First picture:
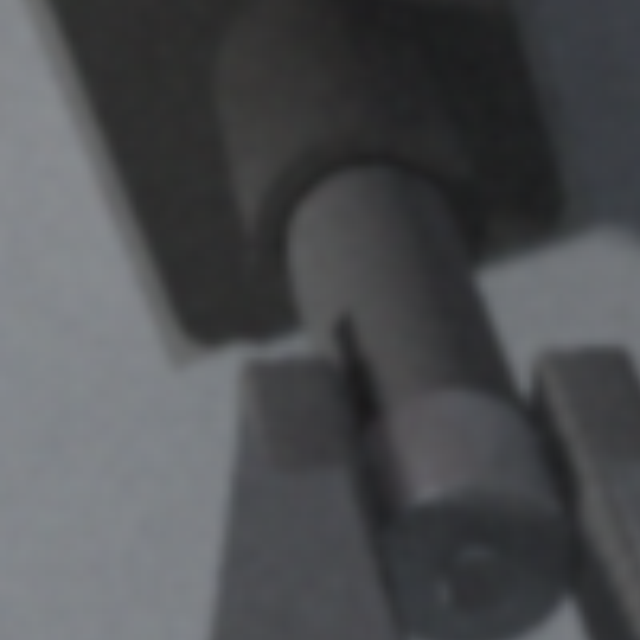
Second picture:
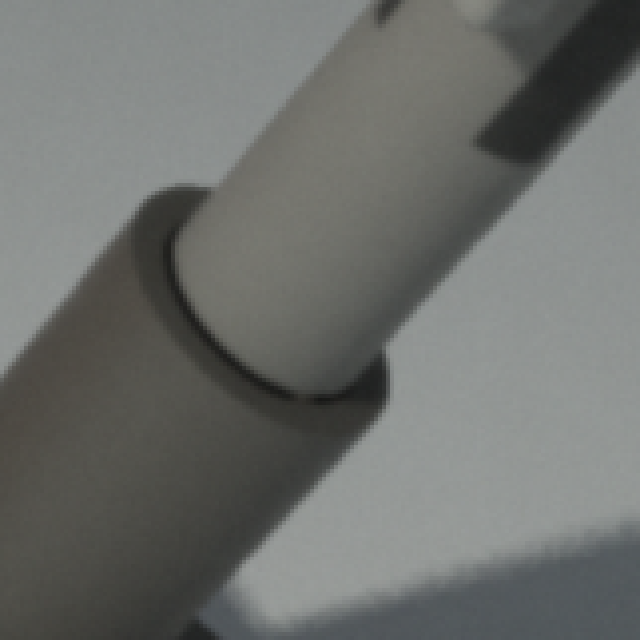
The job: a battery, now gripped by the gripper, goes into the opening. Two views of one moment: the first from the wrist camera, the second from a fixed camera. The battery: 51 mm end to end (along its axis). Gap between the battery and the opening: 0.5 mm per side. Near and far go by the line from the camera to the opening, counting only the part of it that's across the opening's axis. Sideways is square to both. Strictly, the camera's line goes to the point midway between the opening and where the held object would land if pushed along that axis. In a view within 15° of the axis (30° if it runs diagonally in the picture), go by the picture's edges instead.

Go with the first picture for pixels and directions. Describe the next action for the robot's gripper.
It's lined up and straight, so guide it straight in.
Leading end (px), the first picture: [370, 240]
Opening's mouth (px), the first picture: [368, 239]
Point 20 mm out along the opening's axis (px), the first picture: [405, 353]
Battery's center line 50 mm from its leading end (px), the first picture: [474, 572]
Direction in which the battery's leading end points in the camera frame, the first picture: [-0.03, -0.54, 0.84]
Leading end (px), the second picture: [265, 307]
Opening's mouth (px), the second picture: [263, 310]
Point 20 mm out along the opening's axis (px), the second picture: [450, 94]
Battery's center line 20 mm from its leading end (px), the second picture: [452, 92]
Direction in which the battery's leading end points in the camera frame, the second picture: [-0.59, 0.49, 0.65]
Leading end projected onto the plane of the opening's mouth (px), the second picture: [263, 309]
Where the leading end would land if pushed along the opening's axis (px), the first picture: [369, 239]
